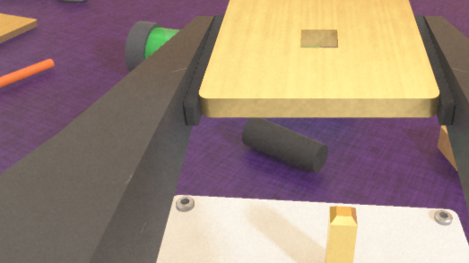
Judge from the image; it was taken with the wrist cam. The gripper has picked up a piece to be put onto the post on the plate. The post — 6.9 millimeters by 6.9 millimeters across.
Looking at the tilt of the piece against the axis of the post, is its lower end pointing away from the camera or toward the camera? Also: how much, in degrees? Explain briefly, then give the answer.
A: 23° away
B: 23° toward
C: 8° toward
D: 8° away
Lower end at (319, 56)
10 mm back along its center line: (319, 14)
If it were straight, that would be at (322, 12)
The difference has a component of 2.2 px toward the camera
At about 1.6 px/mm, that's 2.2 / 1.6 = 1.4 mm
Its tail end leans asin(1.4 / 10) = 8° that way, so its lower end points away from the camera
Answer: D

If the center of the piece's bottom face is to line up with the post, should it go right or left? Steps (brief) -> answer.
Lower end at (319, 56), post at (343, 211)
Gap along the axis ≈ 45.7 mm
Pushed straight on, it lands at (306, 226)
Its miss has a component of 36.0 px left
Scale that way ≈ 4.0 px/mm
Offset = 36.0 / 4.0 = 9.0 mm
Answer: Right

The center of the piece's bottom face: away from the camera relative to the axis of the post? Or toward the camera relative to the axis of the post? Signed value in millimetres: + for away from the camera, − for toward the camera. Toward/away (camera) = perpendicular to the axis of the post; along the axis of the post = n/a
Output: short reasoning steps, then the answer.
Lower end at (319, 56), post at (343, 211)
Gap along the axis ≈ 45.7 mm
Pushed straight on, it lands at (306, 226)
Its miss has a component of 19.5 px toward the camera
Scale that way ≈ 2.71 px/mm
Offset = 19.5 / 2.71 = 7.2 mm
Answer: -7.2
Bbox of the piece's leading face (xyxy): [199, 11, 438, 118]
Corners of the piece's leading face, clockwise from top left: (232, 11), (405, 11), (438, 118), (199, 118)
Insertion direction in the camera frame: [-0.07, 0.93, 0.37]
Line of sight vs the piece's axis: 59°
